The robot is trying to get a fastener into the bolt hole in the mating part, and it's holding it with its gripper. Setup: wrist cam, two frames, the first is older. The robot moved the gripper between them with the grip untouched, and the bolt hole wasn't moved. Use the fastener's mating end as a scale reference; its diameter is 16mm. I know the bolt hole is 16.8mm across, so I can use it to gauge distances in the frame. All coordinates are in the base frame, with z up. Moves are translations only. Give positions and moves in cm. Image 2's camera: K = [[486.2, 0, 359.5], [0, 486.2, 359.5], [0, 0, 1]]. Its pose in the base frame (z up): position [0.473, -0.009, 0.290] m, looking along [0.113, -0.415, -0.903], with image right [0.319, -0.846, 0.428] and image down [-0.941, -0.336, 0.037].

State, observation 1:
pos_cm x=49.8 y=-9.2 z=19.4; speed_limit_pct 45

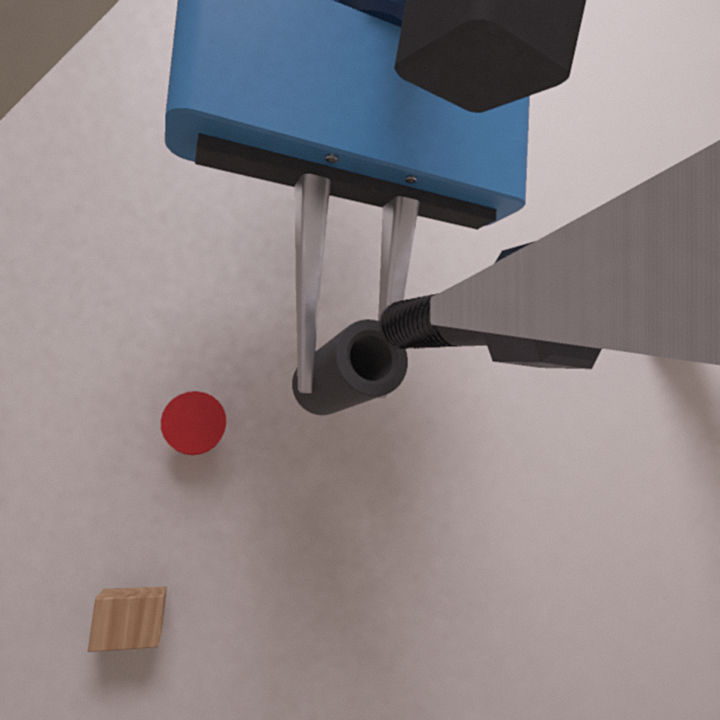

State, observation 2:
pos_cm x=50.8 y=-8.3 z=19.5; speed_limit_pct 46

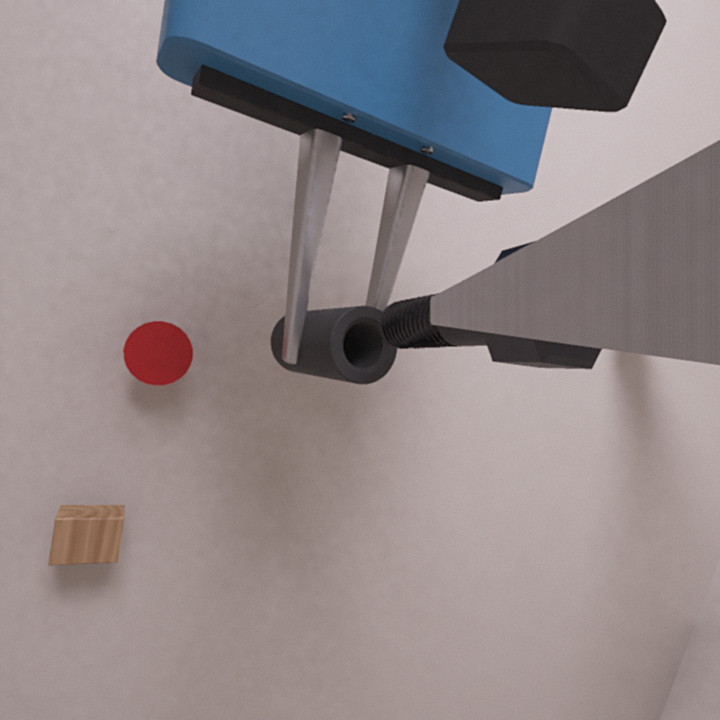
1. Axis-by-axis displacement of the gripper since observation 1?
x=1.0 y=0.9 z=0.1
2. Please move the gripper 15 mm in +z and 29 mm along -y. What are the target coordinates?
x=50.8 y=-11.2 z=21.0
